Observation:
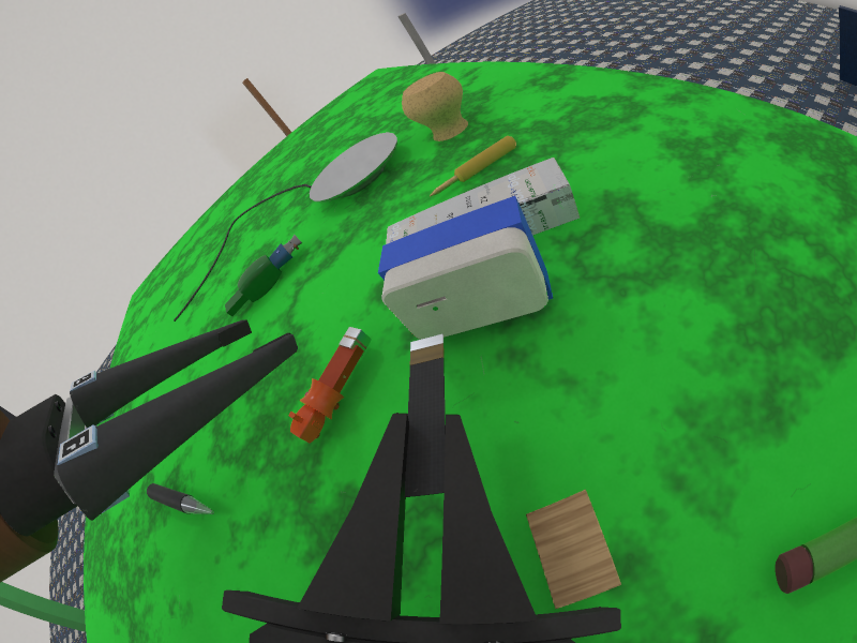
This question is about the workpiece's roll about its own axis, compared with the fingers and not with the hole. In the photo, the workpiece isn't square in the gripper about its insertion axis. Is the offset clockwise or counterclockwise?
Counterclockwise

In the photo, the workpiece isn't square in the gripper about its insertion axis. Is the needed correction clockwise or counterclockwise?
Clockwise

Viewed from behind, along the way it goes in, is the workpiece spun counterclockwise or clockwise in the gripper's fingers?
counterclockwise

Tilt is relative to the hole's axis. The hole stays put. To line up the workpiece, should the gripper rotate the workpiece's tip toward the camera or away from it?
Rotate the tip 6° toward the camera.

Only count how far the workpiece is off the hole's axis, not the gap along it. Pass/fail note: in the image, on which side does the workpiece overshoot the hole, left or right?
Left

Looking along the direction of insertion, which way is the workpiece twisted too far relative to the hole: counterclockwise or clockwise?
clockwise

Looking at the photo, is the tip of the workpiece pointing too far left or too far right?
It's pointing too far left.

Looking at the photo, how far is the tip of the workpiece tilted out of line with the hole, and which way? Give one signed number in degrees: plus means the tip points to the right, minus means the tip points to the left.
-2°

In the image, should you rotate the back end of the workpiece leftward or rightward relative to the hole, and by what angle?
Leftward, 2°

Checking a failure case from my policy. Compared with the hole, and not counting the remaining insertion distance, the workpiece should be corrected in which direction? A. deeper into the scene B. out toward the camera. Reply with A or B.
A
